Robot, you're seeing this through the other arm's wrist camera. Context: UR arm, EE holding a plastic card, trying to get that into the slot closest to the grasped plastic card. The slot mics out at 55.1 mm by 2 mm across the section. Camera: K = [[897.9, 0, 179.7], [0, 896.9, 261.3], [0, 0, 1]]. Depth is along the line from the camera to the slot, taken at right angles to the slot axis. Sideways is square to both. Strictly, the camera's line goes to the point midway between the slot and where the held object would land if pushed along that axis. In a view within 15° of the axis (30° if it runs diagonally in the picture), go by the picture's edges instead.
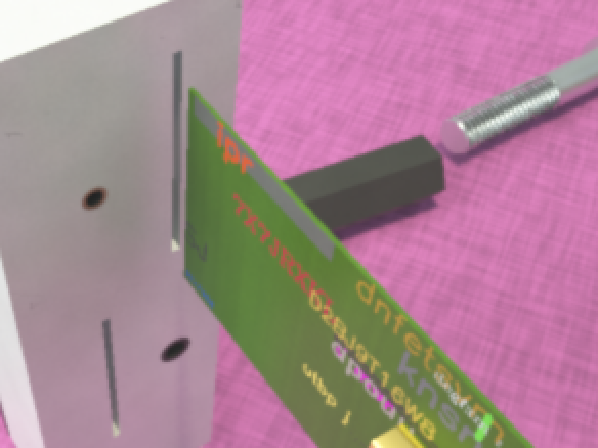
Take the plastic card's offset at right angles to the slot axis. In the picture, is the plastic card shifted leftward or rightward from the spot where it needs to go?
It's shifted leftward.
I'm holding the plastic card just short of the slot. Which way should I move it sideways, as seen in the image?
Right.
